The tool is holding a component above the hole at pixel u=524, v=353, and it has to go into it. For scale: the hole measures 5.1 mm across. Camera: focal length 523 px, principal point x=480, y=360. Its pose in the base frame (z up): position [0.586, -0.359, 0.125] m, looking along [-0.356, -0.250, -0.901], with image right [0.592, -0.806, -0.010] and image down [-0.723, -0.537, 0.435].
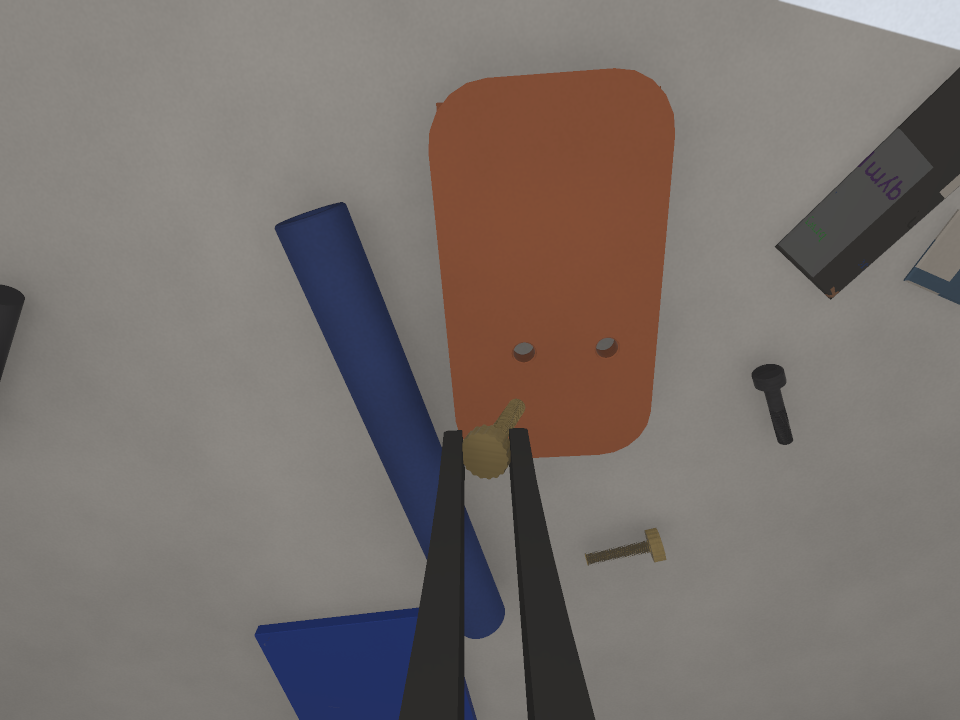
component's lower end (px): x=517, y=406
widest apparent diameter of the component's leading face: 18 px
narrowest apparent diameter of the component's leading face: 16 px
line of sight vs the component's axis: 29 degrees
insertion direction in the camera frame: [0.01, -0.43, 0.90]
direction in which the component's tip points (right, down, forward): [0.33, -0.32, 0.89]
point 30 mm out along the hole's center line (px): x=535, y=422
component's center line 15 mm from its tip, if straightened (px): x=521, y=445
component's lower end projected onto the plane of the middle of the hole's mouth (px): x=514, y=384
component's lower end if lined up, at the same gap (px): x=527, y=373

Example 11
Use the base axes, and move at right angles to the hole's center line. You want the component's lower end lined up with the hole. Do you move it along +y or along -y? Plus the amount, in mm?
3 mm +y

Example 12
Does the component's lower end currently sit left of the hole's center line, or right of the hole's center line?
left

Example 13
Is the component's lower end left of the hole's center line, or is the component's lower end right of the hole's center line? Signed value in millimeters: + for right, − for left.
-3

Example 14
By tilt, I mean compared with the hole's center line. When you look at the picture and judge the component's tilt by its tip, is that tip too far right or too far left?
The tip is too far right.

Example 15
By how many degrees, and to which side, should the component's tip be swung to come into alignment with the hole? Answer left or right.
18 degrees, left

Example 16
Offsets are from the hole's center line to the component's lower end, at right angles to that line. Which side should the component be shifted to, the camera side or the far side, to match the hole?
The camera side, 8 mm.

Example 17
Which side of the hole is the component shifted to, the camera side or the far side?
The far side, 8 mm.

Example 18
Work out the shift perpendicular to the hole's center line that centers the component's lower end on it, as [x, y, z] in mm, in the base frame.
[7.9, 3.4, 0.0]

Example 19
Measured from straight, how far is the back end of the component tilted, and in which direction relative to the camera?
9°, toward the camera

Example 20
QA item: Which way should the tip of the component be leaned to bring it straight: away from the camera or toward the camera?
The tip should be leaned 9° toward the camera.

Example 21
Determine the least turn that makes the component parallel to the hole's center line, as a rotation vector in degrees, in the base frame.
[18, 6, 0]

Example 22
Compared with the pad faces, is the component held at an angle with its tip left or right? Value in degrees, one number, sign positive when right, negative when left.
20

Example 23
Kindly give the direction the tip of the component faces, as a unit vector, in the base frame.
[0.11, -0.32, -0.94]
